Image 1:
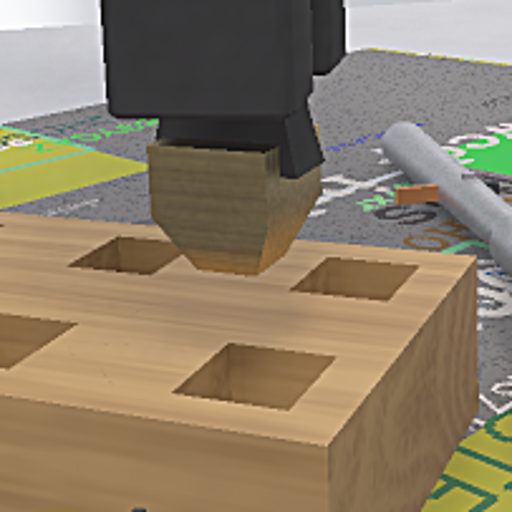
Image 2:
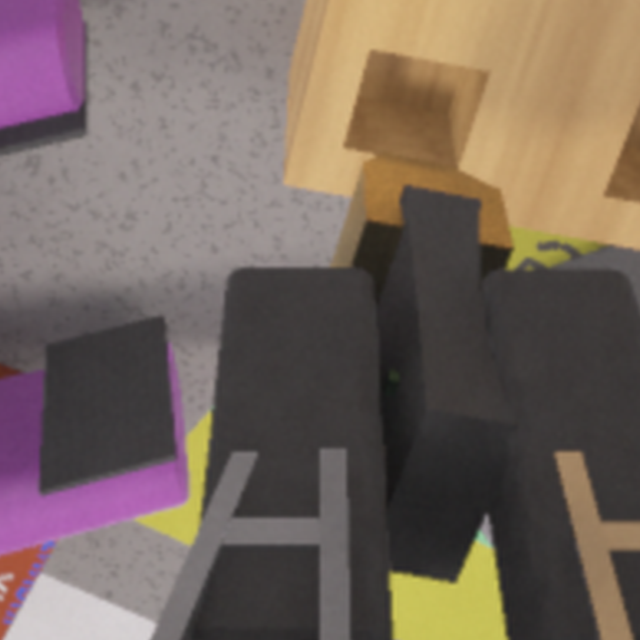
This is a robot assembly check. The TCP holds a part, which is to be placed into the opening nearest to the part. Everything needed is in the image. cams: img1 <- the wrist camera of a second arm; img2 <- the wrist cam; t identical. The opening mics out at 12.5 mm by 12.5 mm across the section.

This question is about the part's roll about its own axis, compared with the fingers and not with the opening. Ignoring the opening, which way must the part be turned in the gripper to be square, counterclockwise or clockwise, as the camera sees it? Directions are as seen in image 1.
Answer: It must be turned counterclockwise in the gripper.
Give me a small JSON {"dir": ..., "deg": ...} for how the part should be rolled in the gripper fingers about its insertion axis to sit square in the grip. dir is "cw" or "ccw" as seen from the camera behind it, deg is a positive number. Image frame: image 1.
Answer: {"dir": "ccw", "deg": 14}
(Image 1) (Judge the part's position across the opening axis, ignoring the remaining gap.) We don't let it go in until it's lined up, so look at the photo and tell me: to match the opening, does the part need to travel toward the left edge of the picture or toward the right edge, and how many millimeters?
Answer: Toward the right edge, 1 mm
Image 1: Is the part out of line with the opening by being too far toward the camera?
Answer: Yes
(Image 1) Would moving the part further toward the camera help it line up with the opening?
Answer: No
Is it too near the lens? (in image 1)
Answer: Yes
